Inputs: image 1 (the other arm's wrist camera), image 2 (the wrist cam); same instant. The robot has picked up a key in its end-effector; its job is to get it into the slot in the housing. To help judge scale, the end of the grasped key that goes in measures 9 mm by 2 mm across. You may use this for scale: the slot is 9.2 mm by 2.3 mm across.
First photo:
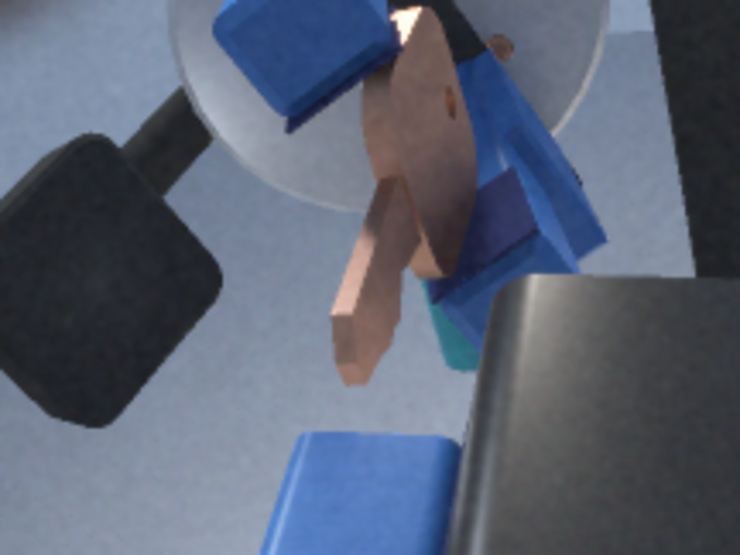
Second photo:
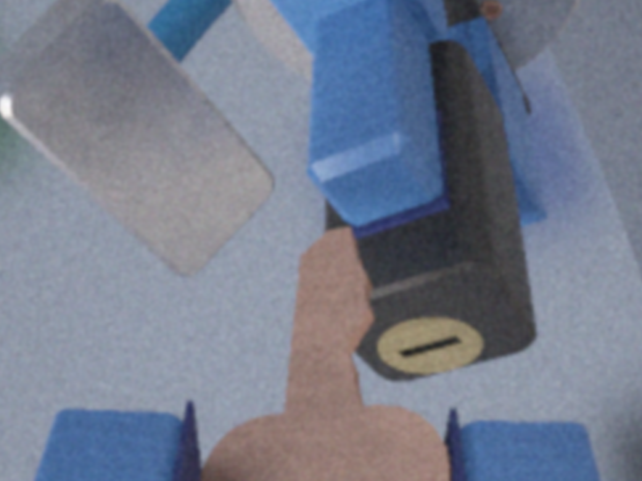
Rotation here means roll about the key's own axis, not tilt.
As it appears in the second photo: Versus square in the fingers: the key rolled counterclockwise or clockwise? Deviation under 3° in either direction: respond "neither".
Counterclockwise
